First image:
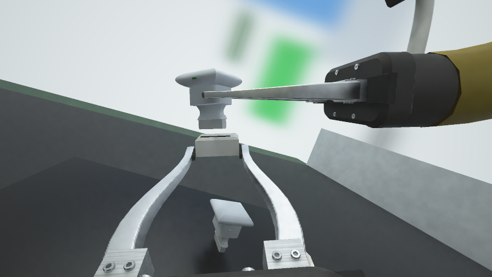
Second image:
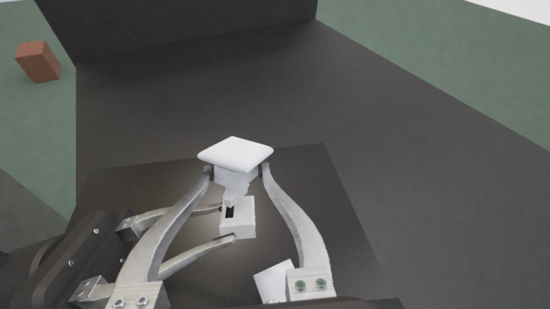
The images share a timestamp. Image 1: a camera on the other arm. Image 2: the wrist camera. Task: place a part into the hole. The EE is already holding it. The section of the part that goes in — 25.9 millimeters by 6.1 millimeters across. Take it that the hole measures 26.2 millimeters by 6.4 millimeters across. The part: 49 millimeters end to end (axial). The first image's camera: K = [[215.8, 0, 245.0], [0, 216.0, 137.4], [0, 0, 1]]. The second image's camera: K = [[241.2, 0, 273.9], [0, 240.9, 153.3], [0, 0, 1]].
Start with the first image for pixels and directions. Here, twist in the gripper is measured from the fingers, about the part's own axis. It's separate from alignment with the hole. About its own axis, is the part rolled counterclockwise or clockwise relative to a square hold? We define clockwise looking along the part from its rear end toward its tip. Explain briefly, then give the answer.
Across its tip, its midline runs from (201, 129) to (223, 128)
Square in the fingers, that would run from (198, 129) to (226, 128)
So it's rolled about 31° clockwise
=> Clockwise
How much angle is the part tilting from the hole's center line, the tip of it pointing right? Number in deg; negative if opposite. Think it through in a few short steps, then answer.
Tip at (212, 128)
30 mm back along its center line: (210, 95)
If it were straight, that would be at (210, 94)
The difference has a component of 0.1 px right
At about 1.15 px/mm, that's 0.1 / 1.15 = 0.1 mm
Its rear end leans asin(0.1 / 30) = 0° that way
=> 0
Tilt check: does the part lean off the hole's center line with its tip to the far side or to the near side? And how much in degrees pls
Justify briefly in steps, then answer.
If it were straight, the part would be seen about 83° from end-on
It's seen about 89° from end-on
Its rear end leans 89 - 83 = 6° to the far side, so its tip points to the near side
=> Near side, 6°
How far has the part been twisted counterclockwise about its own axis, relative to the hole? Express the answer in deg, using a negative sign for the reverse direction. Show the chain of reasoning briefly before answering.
Across its tip, its midline runs from (201, 129) to (223, 128)
Matched to the hole, that would run from (198, 129) to (226, 128)
So it's rolled about 31° clockwise
=> -31
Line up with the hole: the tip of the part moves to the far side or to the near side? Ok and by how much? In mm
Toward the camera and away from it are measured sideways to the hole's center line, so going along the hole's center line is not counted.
Near side, 5.7 mm
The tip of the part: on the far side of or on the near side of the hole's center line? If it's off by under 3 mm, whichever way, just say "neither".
Far side
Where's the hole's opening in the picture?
(215, 136)
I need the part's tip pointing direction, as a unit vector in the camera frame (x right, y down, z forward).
[0.04, 1.00, 0.07]
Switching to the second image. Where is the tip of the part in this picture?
(236, 199)
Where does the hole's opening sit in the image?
(230, 207)
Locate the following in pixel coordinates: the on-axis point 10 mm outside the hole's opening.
(229, 197)
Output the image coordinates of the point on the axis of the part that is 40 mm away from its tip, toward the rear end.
(237, 156)
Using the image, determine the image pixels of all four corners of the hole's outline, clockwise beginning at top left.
(227, 198), (234, 197), (233, 217), (224, 218)
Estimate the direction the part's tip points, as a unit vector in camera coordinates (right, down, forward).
[-0.09, 0.90, 0.43]
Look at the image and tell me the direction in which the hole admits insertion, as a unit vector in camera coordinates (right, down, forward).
[0.01, 0.90, 0.44]
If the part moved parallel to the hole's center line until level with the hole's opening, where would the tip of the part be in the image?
(236, 204)
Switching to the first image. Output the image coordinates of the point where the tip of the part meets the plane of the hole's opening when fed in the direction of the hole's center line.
(212, 135)
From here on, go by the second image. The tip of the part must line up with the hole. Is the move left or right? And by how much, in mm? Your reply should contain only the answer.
Left, 5.7 mm
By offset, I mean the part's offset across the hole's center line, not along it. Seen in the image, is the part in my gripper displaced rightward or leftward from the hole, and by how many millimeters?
Rightward, 5.7 mm
